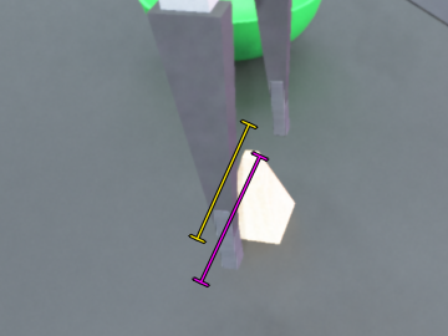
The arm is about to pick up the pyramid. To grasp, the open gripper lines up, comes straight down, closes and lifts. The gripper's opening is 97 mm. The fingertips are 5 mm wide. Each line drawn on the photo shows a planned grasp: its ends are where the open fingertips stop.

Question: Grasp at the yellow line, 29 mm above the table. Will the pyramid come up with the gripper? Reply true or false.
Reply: false
